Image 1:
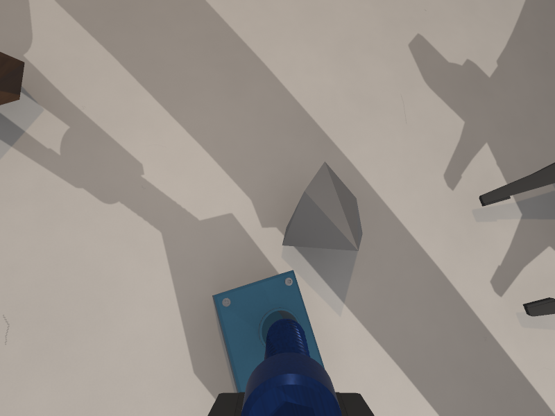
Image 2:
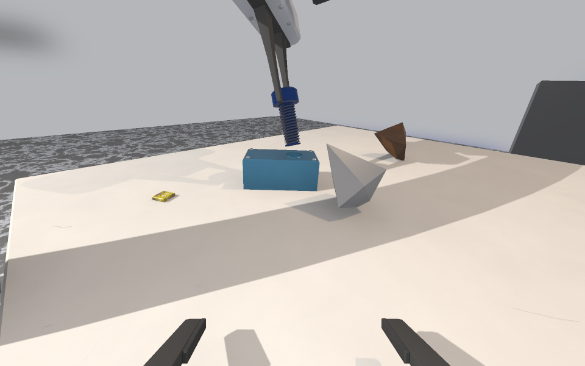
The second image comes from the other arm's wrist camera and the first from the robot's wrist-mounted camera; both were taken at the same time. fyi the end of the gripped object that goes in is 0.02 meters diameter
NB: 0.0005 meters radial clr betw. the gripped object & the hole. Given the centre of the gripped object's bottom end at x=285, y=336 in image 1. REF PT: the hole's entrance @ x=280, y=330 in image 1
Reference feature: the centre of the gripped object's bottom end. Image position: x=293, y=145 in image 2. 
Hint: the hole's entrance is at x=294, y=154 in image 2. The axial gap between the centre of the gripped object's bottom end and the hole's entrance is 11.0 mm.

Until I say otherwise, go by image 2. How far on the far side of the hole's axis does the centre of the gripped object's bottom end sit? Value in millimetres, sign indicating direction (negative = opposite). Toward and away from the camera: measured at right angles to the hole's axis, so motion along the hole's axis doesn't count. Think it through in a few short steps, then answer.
Image 2: leading end at x=293, y=145, hole at x=294, y=154
Image 1: leading end at x=285, y=336, hole at x=280, y=330
Let g be the gap along the axis, d the offset away from image 2's camera, and s the offset to the right in image 2
s ≈ -1.8 mm
In image 2 it looks 10.7 mm out along the axis: 0.96 g + 0.28 d = 10.7
In image 1 it looks 3.4 mm out along the axis: 0.25 g - 0.77 d - 0.59 s = 3.4
Solving: g = 11.0 mm, d = 0.5 mm
Answer: 0.5
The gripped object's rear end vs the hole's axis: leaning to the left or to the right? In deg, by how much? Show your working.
Leading end at x=293, y=145
50 mm back along its center line: x=285, y=102
If it were straight, that would be at x=295, y=101
The difference has a component of 9.6 px to the left
At about 0.87 px/mm, that's 9.6 / 0.87 = 11.0 mm
Its rear end leans asin(11.0 / 50) = 13° that way, so its leading end points to the right
Answer: 13 deg left
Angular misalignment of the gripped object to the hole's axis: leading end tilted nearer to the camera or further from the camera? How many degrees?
16 deg nearer
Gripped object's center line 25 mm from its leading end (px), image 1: x=287, y=362
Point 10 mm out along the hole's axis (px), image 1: x=285, y=332
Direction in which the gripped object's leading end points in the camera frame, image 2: [0.17, 0.98, 0.09]
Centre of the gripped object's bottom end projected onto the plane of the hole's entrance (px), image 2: x=292, y=154
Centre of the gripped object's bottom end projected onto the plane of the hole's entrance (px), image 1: x=280, y=334
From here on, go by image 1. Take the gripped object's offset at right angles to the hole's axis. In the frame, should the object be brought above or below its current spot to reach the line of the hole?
Above
